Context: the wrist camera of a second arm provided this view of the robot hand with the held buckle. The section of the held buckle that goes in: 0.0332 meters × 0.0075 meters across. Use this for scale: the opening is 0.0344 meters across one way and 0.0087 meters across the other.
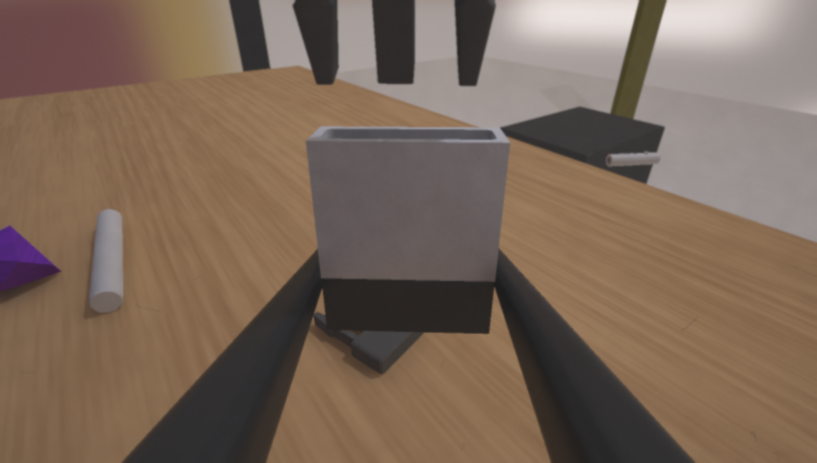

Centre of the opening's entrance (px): (408, 133)
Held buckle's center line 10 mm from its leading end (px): (395, 20)
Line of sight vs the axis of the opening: 77°
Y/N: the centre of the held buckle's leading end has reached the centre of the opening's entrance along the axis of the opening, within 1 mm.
No
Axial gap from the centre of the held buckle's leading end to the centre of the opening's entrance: 10.8 mm
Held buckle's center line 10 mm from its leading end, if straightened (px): (396, 16)
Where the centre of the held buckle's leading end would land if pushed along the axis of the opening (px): (397, 132)
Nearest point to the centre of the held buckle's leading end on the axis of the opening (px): (408, 76)
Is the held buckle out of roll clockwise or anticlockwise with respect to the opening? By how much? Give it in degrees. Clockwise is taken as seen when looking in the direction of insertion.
1° clockwise
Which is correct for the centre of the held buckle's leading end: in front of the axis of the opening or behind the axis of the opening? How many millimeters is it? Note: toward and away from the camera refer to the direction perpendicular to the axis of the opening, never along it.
1.1 mm behind
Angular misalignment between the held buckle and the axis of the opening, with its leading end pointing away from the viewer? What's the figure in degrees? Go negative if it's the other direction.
+21
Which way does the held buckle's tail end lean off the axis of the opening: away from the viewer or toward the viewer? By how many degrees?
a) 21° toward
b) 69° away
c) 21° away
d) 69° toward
a
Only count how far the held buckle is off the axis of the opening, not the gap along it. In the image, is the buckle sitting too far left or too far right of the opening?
Left
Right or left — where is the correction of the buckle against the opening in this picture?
Right
